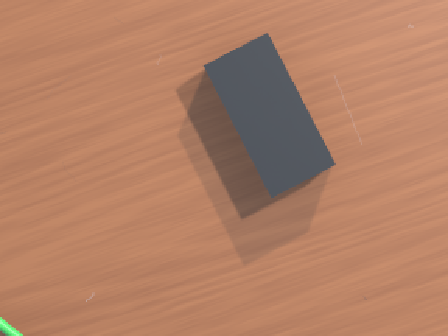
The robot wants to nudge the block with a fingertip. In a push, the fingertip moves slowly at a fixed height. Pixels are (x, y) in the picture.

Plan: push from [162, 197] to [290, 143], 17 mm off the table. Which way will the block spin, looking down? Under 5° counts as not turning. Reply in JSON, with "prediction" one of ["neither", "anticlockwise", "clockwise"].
{"prediction": "anticlockwise"}
